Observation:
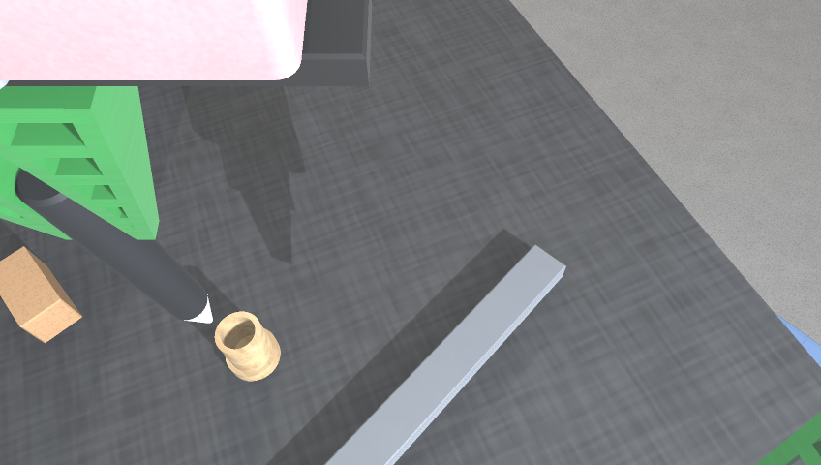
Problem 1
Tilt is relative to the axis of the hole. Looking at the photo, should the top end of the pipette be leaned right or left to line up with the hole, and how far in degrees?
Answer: Left, 2.2°
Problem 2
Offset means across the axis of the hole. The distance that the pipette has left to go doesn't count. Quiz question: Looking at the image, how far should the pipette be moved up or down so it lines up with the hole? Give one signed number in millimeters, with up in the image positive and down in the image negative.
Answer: +13.6 mm
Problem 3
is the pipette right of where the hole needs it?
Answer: yes
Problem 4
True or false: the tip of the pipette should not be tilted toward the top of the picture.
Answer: True
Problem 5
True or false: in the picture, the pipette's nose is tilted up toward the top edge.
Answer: True
